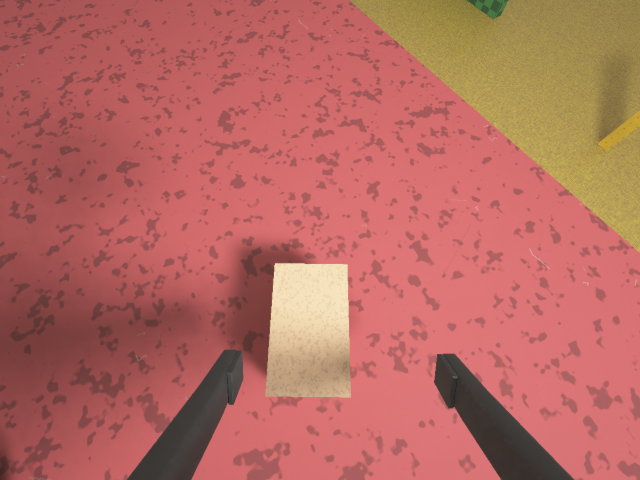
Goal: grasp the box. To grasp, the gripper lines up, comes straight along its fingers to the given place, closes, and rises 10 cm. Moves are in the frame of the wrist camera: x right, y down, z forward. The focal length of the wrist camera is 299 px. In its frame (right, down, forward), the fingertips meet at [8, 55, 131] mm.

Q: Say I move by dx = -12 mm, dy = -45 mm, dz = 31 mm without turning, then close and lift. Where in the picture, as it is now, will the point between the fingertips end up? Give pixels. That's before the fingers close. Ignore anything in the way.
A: [313, 258]

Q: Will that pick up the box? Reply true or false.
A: true

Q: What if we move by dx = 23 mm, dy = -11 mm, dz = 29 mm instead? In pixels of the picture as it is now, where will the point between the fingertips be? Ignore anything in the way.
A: [379, 322]

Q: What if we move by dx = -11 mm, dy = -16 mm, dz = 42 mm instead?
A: [316, 307]

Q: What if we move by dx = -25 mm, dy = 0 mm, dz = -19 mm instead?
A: [274, 387]

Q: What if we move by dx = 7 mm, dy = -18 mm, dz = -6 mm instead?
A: [357, 328]

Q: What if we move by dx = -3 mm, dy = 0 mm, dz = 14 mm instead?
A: [331, 354]
